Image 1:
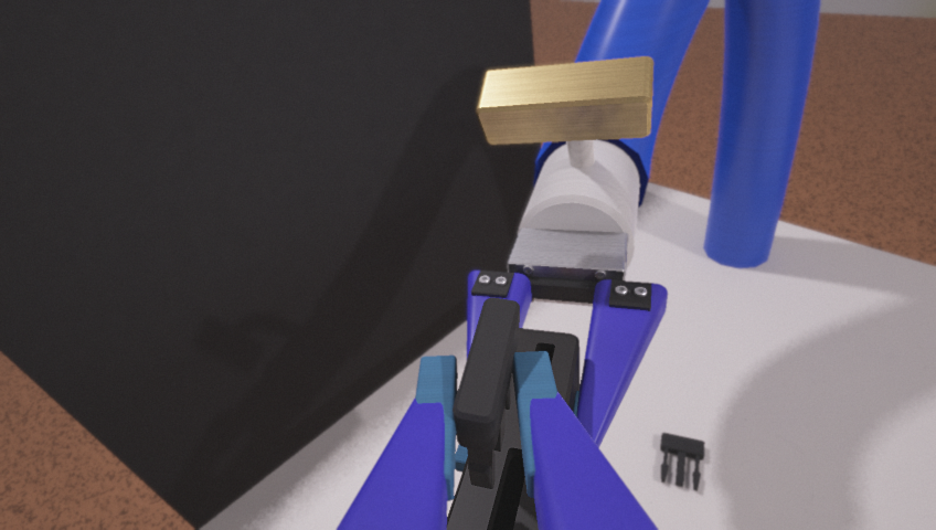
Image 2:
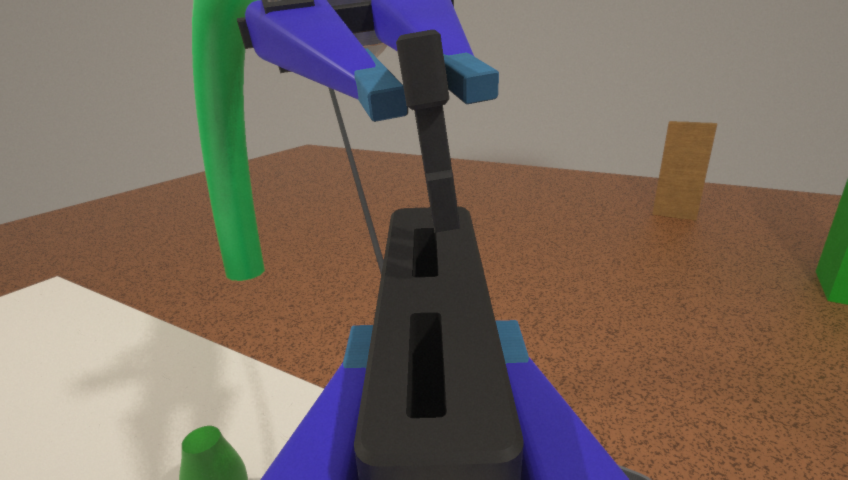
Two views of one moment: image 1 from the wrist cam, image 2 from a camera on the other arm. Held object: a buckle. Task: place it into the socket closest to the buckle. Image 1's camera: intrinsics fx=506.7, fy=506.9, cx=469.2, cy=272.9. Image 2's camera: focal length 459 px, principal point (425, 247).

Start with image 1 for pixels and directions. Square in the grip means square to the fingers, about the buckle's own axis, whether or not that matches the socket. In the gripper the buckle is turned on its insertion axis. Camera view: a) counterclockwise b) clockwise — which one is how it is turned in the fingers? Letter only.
b
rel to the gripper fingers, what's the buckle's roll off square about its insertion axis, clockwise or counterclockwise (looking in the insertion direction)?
clockwise
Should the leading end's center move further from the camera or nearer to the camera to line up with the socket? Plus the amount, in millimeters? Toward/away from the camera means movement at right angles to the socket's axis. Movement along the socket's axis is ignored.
nearer, 9.0 mm
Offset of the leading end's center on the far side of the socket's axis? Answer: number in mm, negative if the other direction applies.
+9.0
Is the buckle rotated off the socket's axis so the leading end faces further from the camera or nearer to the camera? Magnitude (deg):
further, 9.4 deg
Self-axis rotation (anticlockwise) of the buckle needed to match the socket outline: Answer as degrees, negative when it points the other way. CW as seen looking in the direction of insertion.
-2.5
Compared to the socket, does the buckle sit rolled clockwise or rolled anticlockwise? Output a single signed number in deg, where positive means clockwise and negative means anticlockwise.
-2.5
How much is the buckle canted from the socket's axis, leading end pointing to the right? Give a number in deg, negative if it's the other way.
-3.8
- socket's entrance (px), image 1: (508, 495)
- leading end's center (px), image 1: (492, 440)
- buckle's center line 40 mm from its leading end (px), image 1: (489, 358)
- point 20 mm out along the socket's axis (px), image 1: (502, 454)
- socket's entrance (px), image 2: (425, 250)
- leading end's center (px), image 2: (443, 215)
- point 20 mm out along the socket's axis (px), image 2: (422, 184)
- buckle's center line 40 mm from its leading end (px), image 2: (418, 53)
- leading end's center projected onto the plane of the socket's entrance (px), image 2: (444, 261)
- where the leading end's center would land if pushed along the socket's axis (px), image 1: (497, 468)
